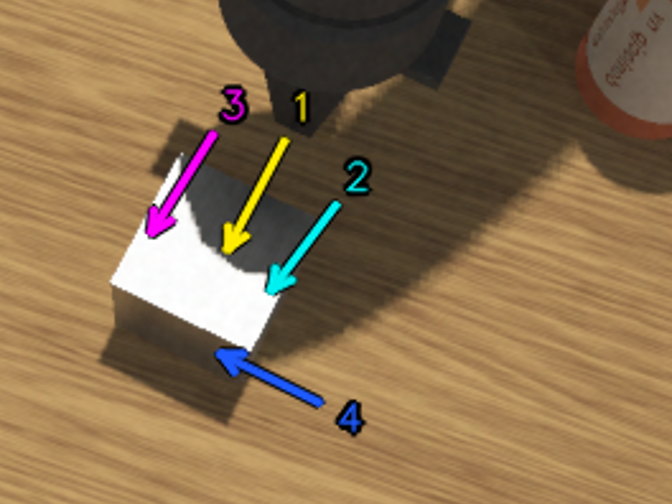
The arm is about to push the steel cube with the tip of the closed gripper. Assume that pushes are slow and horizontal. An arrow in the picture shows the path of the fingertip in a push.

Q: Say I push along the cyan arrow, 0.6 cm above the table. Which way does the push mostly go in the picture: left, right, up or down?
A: down

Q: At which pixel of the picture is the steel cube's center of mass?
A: (211, 274)

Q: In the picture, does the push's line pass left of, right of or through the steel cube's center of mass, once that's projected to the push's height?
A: Right of it

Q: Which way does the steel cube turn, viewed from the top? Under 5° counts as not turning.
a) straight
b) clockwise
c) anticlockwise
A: b
